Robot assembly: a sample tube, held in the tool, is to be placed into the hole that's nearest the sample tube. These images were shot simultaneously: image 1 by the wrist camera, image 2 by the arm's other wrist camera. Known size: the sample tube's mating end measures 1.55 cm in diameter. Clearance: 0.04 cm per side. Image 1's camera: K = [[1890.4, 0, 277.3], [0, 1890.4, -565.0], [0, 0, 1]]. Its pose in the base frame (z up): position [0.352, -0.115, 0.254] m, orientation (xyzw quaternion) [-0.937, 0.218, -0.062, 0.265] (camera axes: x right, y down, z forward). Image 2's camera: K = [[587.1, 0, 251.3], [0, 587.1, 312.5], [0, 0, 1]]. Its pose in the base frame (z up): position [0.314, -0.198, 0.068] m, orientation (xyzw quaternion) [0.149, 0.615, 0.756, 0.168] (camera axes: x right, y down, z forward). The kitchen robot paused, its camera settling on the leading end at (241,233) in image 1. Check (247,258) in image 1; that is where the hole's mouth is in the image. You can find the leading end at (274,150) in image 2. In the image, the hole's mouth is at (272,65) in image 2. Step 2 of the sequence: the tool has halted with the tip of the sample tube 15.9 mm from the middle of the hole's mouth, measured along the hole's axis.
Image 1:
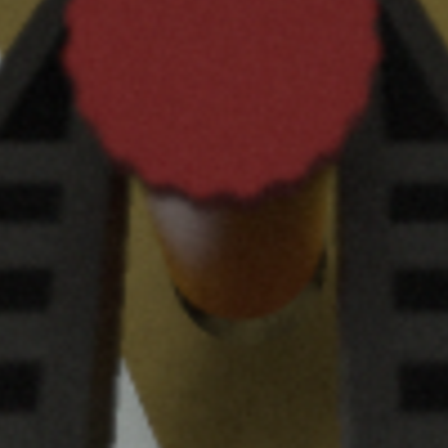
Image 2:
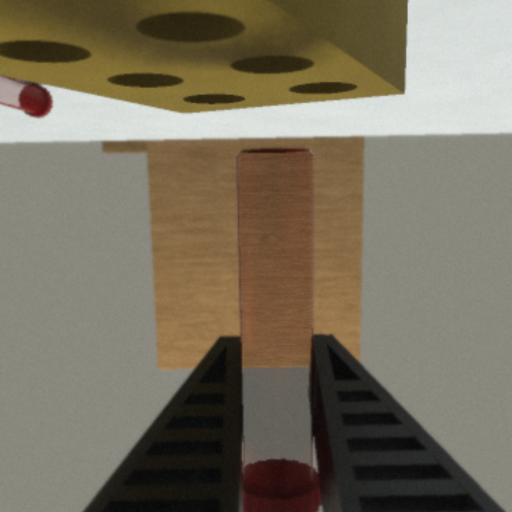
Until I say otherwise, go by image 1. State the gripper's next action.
It's lined up and straight, so push it straight in.
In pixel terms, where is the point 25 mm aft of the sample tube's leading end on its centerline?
(237,184)
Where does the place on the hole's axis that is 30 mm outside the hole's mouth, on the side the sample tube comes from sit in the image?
(243,207)
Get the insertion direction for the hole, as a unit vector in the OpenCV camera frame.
[0.00, 0.52, 0.85]
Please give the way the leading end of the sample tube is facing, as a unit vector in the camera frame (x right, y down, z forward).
[0.00, 0.52, 0.85]
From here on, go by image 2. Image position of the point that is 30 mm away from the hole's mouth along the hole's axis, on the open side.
(273,222)
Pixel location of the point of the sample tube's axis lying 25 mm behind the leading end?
(276,275)
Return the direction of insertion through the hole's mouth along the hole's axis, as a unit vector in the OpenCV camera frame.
[-0.02, -0.98, -0.20]
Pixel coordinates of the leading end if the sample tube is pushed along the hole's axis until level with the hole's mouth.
(273,65)
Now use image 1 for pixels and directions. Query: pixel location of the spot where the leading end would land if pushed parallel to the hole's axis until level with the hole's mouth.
(244,258)
